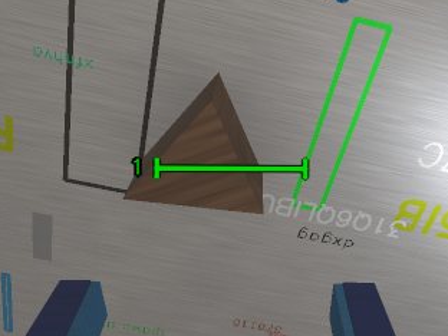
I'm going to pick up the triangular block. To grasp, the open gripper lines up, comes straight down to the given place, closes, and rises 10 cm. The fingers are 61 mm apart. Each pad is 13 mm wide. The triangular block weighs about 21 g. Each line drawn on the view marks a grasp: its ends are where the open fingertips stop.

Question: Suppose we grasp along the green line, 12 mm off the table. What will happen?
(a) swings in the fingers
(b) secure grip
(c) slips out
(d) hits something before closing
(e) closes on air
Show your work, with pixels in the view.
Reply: Open fingertips: [156, 168] and [305, 169]
Way in: a finger hits the triangular block at [140, 179].
Answer: d
